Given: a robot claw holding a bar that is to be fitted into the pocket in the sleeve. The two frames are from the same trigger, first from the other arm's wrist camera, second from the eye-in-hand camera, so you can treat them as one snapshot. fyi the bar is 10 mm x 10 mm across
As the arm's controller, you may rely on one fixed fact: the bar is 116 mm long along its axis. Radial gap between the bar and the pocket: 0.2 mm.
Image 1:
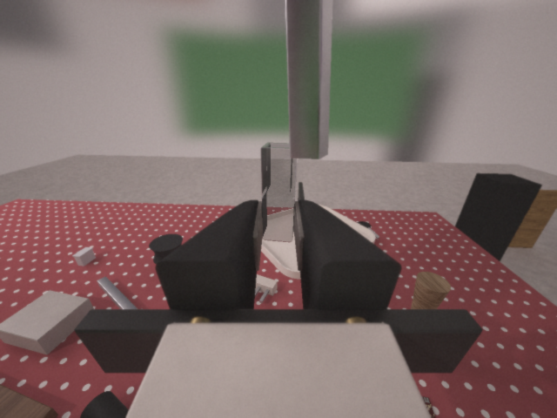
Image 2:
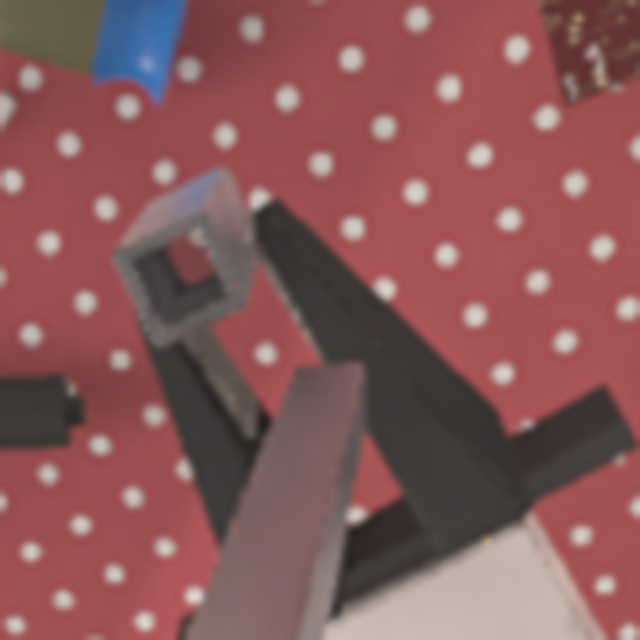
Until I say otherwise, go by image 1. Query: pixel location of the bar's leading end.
(309,156)
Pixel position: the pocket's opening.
(280,145)
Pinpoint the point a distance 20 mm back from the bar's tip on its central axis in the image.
(309,87)
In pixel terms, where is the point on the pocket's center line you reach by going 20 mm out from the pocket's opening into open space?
(281,93)
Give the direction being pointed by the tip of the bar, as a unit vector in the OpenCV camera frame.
[0.05, 0.93, 0.38]
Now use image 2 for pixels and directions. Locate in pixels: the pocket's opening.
(179,280)
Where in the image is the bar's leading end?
(330,399)
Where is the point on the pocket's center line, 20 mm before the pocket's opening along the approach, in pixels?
(164,312)
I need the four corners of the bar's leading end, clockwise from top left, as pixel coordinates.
(293,366), (363,362), (366,431), (298,434)
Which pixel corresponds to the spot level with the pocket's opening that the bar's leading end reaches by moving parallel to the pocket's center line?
(330,398)
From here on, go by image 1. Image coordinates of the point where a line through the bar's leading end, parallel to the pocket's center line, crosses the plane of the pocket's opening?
(309,158)
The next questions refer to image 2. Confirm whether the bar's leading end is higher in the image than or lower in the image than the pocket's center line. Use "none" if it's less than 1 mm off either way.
Lower
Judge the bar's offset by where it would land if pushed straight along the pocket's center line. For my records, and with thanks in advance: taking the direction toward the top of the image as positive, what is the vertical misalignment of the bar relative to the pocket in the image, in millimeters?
-16 mm
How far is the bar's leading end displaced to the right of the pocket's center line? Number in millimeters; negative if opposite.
22
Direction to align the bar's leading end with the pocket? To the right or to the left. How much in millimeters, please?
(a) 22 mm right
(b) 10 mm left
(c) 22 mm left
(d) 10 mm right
c
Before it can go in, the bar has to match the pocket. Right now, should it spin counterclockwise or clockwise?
counterclockwise
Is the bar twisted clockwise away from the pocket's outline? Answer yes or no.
Yes
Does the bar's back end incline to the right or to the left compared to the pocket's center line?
Left
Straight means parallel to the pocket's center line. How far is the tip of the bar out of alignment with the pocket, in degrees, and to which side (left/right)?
4 degrees, right
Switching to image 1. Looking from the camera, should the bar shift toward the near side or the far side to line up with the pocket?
Far side
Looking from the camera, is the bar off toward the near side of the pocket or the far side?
Near side
